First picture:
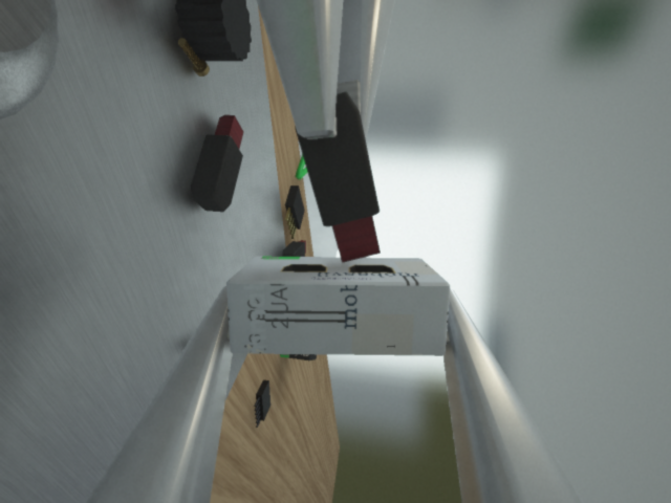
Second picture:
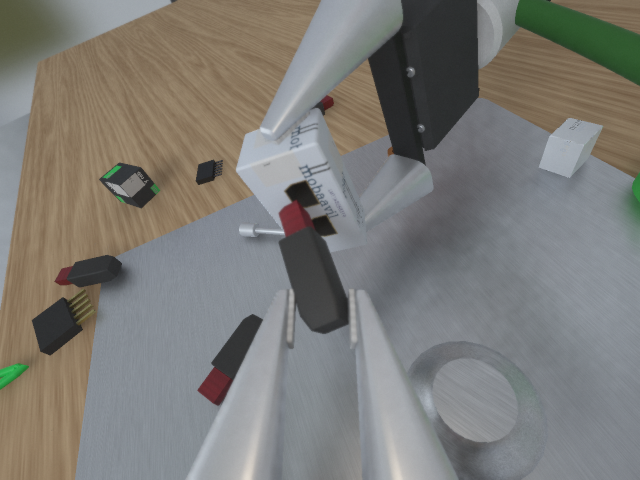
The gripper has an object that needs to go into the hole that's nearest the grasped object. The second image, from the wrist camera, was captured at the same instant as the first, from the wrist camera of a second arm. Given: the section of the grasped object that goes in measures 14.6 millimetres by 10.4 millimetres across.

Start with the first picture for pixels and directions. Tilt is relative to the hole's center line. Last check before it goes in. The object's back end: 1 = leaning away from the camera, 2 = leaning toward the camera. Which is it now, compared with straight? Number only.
2

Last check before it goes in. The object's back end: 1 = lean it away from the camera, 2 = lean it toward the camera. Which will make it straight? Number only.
1

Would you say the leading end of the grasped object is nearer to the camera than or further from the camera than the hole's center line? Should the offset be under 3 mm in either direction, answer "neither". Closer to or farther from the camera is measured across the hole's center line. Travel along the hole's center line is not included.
Further
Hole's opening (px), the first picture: (370, 268)
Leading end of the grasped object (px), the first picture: (360, 252)
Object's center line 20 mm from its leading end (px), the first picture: (347, 202)
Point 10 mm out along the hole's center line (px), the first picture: (371, 241)
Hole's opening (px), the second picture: (301, 195)
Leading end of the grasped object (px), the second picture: (293, 212)
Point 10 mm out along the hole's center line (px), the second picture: (300, 212)
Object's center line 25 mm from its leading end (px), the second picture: (309, 259)
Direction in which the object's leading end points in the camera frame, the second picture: [-0.31, -0.84, 0.45]
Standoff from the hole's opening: 5 mm
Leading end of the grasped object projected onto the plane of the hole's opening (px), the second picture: (293, 204)
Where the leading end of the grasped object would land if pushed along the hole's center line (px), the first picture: (359, 264)

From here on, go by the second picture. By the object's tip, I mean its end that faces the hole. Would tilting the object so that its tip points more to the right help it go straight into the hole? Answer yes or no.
yes

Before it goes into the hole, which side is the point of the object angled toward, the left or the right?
It's angled toward the left.
